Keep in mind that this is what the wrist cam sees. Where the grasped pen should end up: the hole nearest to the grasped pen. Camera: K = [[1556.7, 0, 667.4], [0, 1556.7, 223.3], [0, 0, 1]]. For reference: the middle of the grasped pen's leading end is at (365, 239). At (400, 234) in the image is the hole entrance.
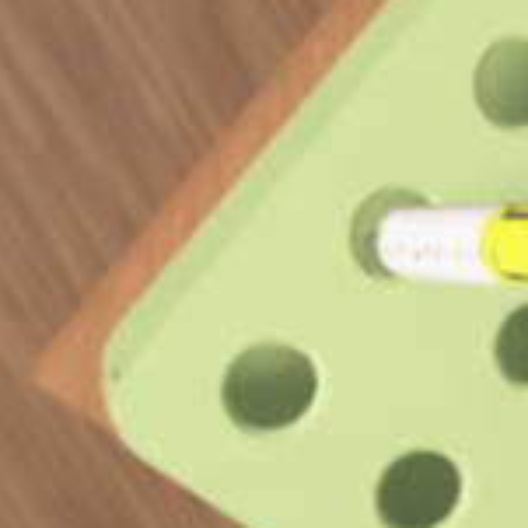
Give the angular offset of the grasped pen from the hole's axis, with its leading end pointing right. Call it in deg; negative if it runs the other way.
-5.5

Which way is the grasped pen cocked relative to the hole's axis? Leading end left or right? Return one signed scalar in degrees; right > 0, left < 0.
-5.5

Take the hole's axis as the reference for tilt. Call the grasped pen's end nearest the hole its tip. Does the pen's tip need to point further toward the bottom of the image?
No

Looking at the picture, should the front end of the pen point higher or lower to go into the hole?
higher

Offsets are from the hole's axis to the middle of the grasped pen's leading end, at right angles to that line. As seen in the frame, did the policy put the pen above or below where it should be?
Above

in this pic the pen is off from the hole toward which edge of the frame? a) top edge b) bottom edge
a
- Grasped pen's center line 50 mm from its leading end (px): (473, 243)
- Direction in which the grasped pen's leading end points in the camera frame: [-0.47, 0.00, 0.88]
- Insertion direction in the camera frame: [-0.39, -0.18, 0.90]
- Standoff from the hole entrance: 8 mm
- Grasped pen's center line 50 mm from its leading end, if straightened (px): (442, 307)
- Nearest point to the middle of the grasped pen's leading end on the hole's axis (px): (412, 243)
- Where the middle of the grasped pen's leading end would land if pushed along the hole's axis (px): (354, 230)
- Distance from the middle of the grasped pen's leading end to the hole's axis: 8 mm
